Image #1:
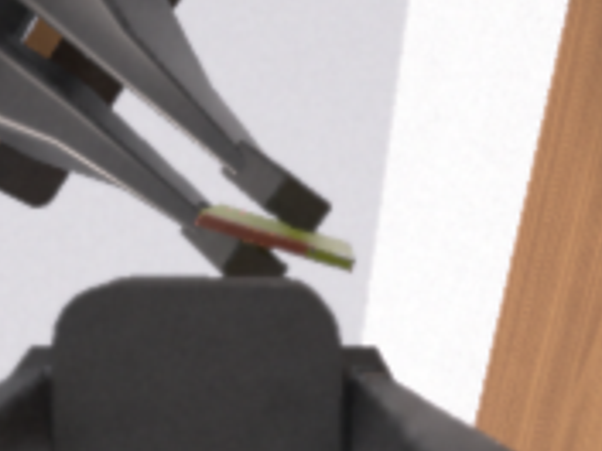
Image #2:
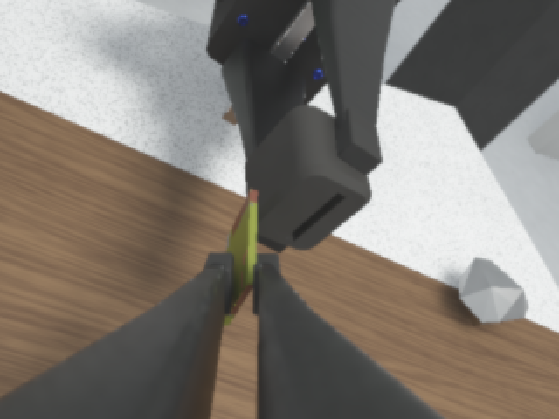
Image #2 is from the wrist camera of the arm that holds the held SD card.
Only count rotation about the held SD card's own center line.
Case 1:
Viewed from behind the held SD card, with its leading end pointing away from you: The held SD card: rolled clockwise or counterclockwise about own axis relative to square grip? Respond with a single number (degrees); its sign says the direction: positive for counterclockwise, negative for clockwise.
-18.1

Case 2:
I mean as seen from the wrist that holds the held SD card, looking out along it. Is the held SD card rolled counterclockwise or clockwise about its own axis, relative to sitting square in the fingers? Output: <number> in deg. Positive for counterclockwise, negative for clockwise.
-18.1
